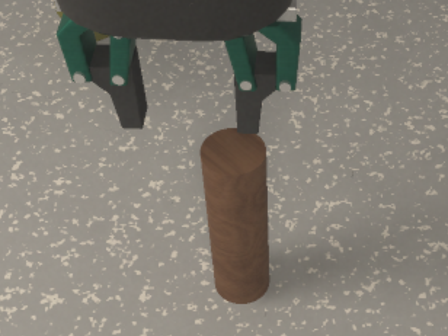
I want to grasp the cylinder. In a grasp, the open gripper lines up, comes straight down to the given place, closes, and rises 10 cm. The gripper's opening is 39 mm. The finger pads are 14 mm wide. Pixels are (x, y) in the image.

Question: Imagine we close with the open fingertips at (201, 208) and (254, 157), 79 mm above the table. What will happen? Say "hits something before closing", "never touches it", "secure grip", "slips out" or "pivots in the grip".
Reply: secure grip
